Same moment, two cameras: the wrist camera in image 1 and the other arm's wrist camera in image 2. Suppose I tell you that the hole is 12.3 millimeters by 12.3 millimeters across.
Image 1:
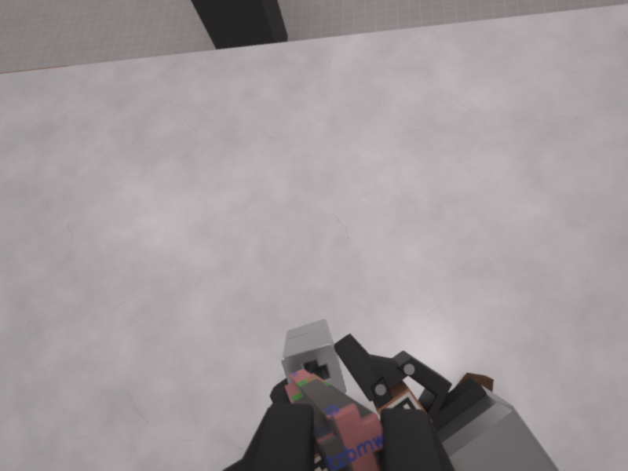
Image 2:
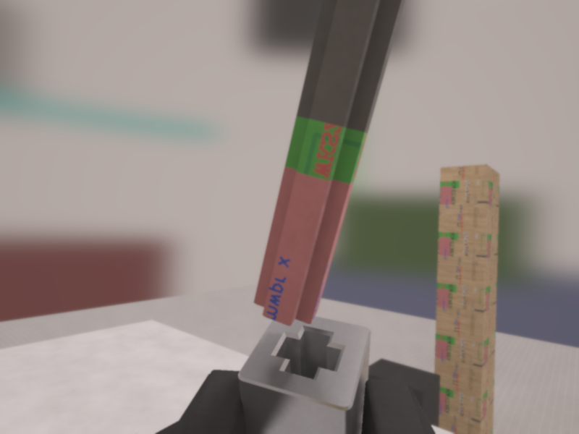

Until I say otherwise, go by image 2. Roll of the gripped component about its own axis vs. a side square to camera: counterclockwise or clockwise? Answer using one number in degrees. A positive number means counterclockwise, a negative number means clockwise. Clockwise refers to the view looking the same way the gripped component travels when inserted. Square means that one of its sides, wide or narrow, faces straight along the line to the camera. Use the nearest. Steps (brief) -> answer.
Across its leading end, its midline runs from (260, 299) to (311, 318)
Square to the camera, that would run from (259, 301) to (312, 316)
So it's rolled about 11° clockwise
Final answer: -11
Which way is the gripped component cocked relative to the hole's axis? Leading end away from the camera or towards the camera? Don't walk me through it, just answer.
Towards
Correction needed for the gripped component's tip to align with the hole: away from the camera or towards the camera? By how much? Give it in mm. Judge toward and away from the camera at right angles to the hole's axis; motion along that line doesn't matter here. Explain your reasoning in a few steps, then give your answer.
Image 2: leading end at (285, 309), hole at (308, 350)
Image 1: leading end at (301, 386), hole at (314, 376)
Let g be the gap along the axis, d the offset away from image 2's camera, and s the offset to the right in image 2
s ≈ -4.4 mm
In image 2 it looks 7.9 mm out along the axis: 0.73 g + 0.69 d + 0.03 s = 7.9
In image 1 it looks 3.5 mm out along the axis: 0.36 g - 0.76 d - 0.54 s = 3.5
Solving: g = 8.6 mm, d = 2.6 mm
Final answer: 2.6 mm towards
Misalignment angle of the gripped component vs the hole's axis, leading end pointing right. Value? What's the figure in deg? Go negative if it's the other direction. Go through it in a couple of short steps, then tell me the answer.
Leading end at (285, 309)
50 mm back along its center line: (352, 49)
If it were straight, that would be at (270, 34)
The difference has a component of 84.0 px right
At about 6.31 px/mm, that's 84.0 / 6.31 = 13.3 mm
Its rear end leans asin(13.3 / 50) = 15° that way, so its leading end points left
Final answer: -15
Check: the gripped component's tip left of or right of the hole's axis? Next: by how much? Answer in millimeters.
4.4 mm left
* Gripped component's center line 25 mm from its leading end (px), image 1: (310, 396)
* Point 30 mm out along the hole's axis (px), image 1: (315, 410)
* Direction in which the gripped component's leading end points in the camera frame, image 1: [-0.14, 0.25, 0.96]
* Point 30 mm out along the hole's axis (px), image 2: (305, 216)
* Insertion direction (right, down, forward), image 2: [0.04, 0.92, 0.39]
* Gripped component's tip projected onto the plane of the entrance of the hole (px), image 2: (287, 341)
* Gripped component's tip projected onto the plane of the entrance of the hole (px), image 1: (301, 378)
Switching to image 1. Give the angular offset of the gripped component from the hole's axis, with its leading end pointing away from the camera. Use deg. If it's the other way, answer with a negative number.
+16
